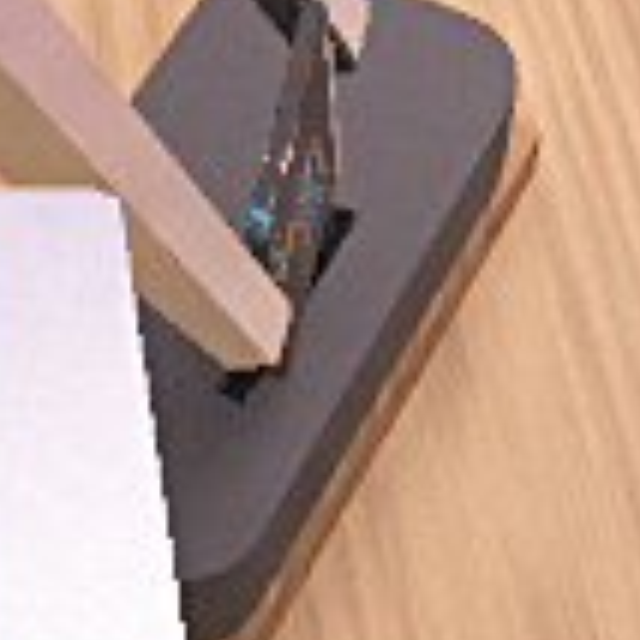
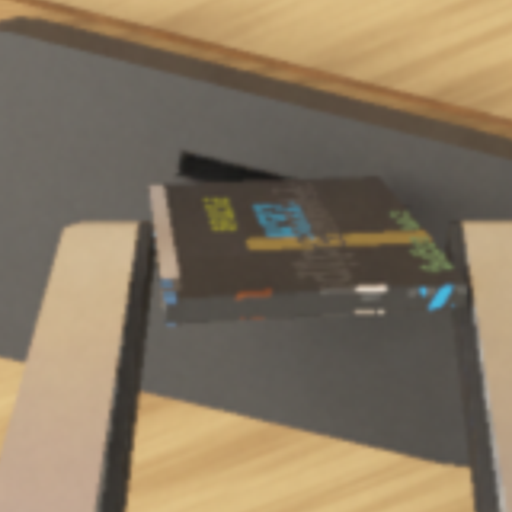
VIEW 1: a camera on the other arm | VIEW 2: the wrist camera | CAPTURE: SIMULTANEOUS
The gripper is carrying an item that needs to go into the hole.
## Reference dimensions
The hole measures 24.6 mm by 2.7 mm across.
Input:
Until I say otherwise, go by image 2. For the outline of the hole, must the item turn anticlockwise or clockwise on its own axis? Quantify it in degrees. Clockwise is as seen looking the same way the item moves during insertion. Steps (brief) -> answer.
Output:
Across its leading end, its midline runs from (149, 194) to (378, 185)
Matched to the hole, that would run from (152, 166) to (374, 212)
So it's rolled about 14° anticlockwise
Answer: clockwise, 14°

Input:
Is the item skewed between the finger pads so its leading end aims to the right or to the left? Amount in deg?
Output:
left, 9°

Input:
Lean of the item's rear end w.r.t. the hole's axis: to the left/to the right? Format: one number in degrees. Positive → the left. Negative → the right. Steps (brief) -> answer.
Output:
Leading end at (265, 189)
30 mm back along its center line: (314, 295)
If it were straight, that would be at (254, 279)
The difference has a component of 59.8 px to the right
At about 12.6 px/mm, that's 59.8 / 12.6 = 4.7 mm
Its rear end leans asin(4.7 / 30) = 9° that way, so its leading end points to the left
Answer: -9

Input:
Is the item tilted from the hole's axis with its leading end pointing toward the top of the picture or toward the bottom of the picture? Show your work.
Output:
Leading end at (265, 189)
30 mm back along its center line: (314, 295)
If it were straight, that would be at (254, 279)
The difference has a component of 17.5 px toward the bottom of the picture
At about 12.1 px/mm, that's 17.5 / 12.1 = 1.4 mm
Its rear end leans asin(1.4 / 30) = 3° that way, so its leading end points toward the top of the picture
Answer: up

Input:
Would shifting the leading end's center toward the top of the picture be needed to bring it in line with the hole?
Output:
no

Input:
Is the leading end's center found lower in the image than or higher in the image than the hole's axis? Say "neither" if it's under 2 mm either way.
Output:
neither
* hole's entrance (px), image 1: (289, 300)
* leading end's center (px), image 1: (303, 267)
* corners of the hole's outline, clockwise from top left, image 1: (332, 204), (356, 215), (242, 403), (218, 390)
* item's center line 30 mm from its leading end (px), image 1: (287, 126)
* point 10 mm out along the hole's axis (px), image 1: (292, 245)
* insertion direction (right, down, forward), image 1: [0.08, 0.64, 0.77]
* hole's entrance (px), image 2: (293, 192)
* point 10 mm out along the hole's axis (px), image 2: (292, 216)
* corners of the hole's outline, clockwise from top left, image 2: (183, 151), (408, 208), (401, 232), (177, 175)
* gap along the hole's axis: 2.1 mm
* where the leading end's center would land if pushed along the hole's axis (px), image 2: (266, 185)
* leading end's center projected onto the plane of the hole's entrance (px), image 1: (302, 278)
